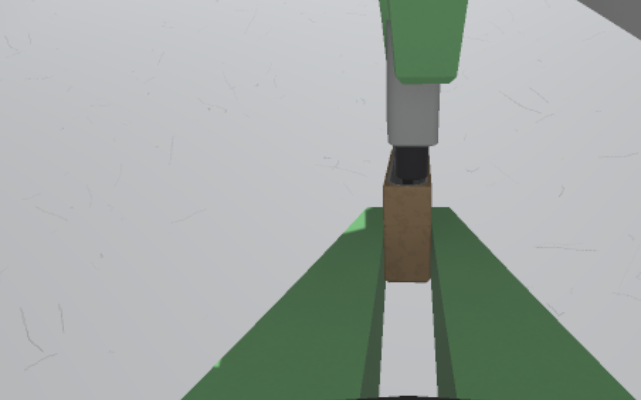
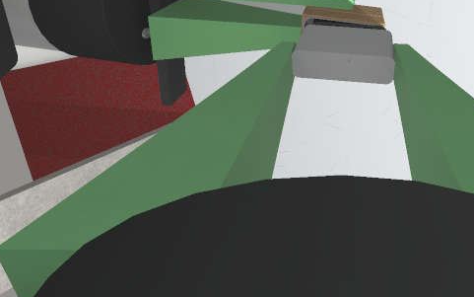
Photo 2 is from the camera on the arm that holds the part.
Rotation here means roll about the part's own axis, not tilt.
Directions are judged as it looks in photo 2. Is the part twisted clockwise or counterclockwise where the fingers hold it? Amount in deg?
clockwise, 2°
